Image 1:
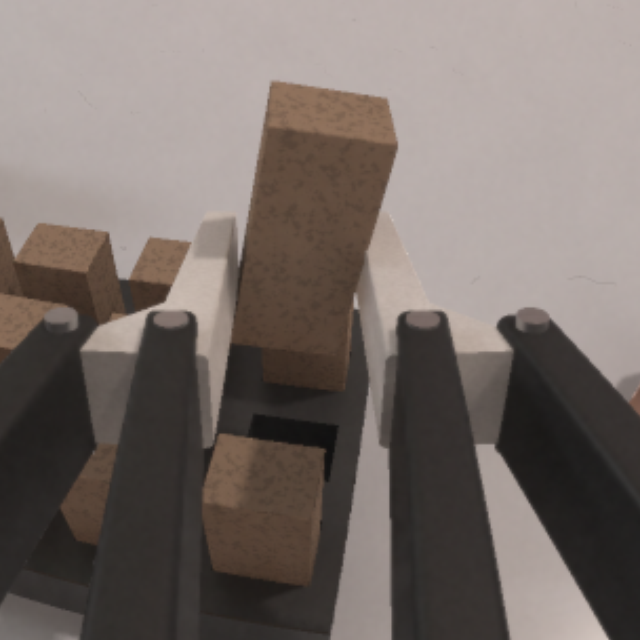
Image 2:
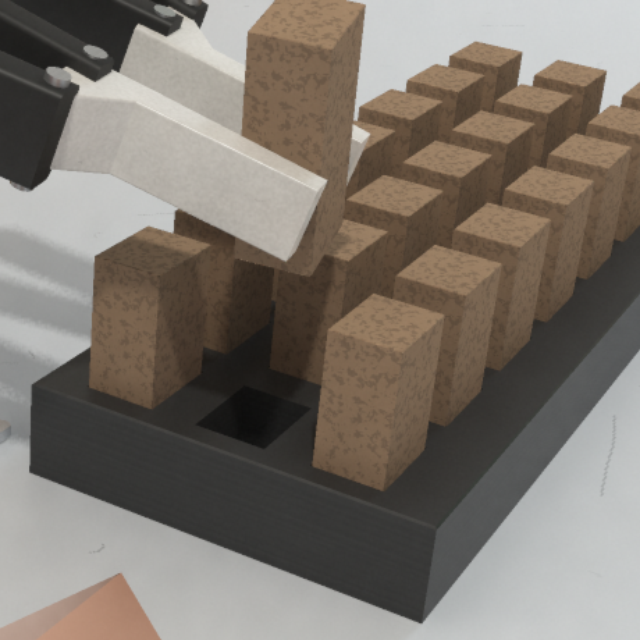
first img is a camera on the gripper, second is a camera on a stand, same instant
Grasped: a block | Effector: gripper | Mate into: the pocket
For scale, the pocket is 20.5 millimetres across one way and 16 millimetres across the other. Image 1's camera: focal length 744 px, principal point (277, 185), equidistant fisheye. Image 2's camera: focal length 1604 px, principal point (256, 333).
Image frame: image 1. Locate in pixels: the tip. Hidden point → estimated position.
(284, 321)
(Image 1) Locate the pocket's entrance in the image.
(289, 446)
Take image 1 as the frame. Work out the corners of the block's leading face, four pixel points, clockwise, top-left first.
(235, 288), (332, 301), (335, 356), (230, 343)
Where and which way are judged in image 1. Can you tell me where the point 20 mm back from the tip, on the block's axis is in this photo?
(302, 243)
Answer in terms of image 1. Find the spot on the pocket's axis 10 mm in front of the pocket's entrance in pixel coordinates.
(289, 422)
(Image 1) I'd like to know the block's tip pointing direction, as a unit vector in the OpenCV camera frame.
[-0.16, 0.81, 0.56]
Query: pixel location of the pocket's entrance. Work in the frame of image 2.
(254, 416)
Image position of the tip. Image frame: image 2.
(289, 241)
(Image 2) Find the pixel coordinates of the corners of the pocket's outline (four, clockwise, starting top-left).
(194, 424), (244, 385), (311, 408), (264, 449)
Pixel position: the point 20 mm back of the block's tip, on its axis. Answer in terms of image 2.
(296, 151)
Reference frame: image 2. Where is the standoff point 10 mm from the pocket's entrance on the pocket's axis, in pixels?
(258, 373)
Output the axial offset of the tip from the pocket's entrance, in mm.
39.2
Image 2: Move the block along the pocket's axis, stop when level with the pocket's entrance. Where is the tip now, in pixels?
(271, 418)
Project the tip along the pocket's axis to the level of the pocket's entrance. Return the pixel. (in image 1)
(285, 434)
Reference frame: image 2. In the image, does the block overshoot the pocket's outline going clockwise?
No.
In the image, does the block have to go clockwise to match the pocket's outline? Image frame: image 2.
Yes.
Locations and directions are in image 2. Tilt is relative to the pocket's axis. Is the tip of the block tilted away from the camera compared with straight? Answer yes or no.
yes
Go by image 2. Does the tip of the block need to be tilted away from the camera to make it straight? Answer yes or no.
no
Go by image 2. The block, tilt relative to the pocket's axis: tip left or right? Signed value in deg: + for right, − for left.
1
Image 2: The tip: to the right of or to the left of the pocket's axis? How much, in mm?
3.6 mm right
